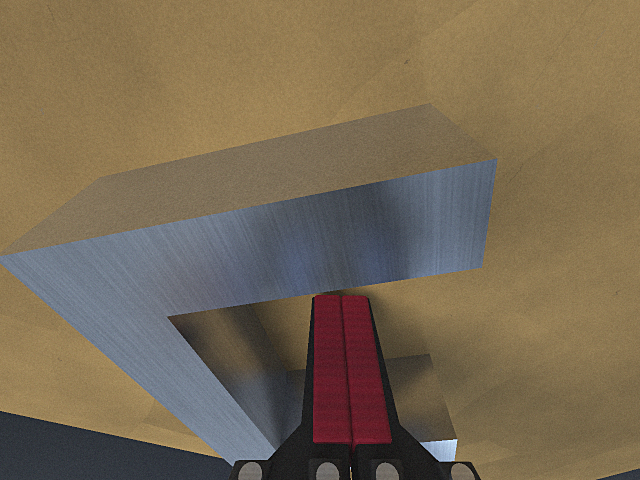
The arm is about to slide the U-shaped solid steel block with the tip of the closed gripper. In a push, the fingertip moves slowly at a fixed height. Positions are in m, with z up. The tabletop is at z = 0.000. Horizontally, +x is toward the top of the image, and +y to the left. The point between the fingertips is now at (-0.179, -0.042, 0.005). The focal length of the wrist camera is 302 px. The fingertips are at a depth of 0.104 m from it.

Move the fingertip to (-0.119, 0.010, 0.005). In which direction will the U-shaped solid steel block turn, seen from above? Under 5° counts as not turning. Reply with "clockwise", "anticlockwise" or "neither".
anticlockwise

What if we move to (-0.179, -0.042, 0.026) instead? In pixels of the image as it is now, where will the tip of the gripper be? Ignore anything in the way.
(343, 368)
